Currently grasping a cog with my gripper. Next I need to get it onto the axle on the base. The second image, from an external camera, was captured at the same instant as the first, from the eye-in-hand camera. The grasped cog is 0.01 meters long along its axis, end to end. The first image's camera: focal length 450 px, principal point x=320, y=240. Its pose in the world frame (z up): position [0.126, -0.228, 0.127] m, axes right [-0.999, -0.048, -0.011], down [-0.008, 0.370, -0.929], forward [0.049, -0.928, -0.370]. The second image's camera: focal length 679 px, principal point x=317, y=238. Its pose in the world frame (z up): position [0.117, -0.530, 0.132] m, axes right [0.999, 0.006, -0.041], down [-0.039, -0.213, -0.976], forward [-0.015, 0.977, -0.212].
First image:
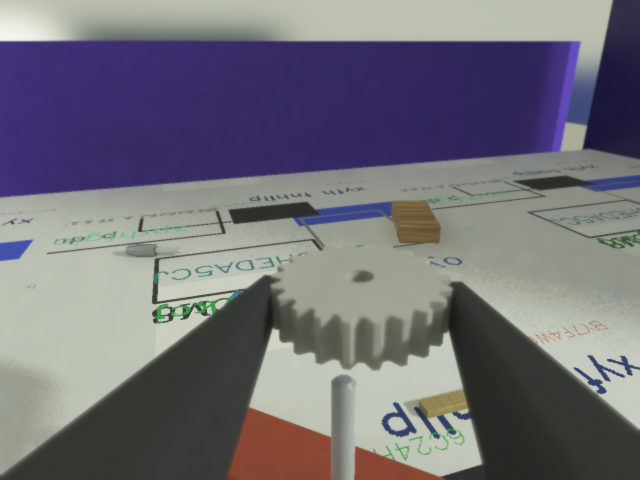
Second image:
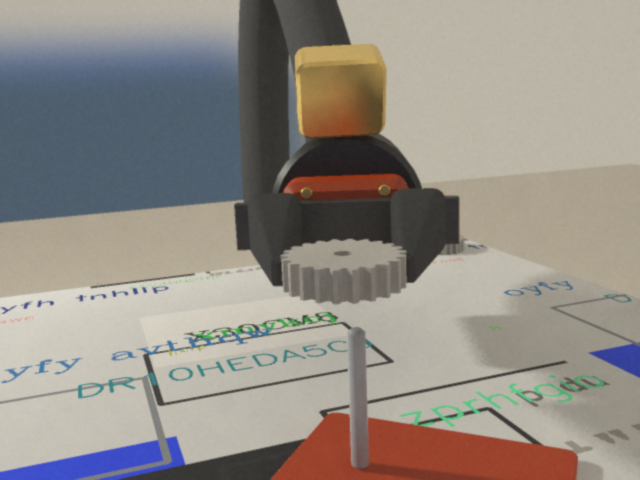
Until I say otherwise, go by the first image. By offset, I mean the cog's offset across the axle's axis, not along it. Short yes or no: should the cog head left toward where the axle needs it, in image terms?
Yes

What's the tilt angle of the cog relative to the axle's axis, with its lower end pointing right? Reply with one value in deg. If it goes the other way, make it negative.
0

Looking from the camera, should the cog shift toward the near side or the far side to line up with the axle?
Near side

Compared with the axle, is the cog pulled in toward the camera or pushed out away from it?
Pushed out

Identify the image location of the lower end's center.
x=359, y=316

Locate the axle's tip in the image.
x=343, y=379

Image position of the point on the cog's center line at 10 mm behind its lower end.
x=359, y=277

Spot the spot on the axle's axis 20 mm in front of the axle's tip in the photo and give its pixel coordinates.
x=344, y=307

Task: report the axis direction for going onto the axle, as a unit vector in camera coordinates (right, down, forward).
[0.01, 0.93, 0.37]

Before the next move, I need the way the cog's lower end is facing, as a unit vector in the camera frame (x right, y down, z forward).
[0.01, 0.93, 0.36]

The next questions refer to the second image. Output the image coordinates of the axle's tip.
x=356, y=329

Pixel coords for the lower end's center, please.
x=344, y=284

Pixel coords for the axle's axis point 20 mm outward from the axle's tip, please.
x=354, y=270

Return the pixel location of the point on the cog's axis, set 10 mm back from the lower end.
x=343, y=254

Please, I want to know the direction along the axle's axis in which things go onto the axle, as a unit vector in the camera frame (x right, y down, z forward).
[0.04, 0.98, 0.21]

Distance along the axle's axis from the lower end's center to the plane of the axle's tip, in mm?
16 mm

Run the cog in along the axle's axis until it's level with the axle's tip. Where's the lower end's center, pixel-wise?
x=345, y=331

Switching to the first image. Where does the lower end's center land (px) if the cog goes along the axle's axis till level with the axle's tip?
x=357, y=373

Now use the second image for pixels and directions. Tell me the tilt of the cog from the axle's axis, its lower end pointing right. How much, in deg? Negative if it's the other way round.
0
